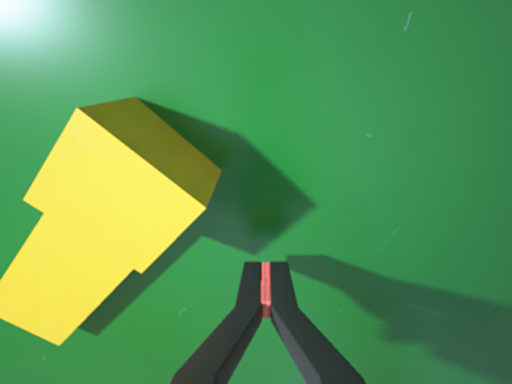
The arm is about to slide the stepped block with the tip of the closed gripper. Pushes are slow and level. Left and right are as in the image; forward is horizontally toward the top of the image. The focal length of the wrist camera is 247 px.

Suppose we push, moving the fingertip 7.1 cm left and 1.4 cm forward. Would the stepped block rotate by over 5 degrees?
No
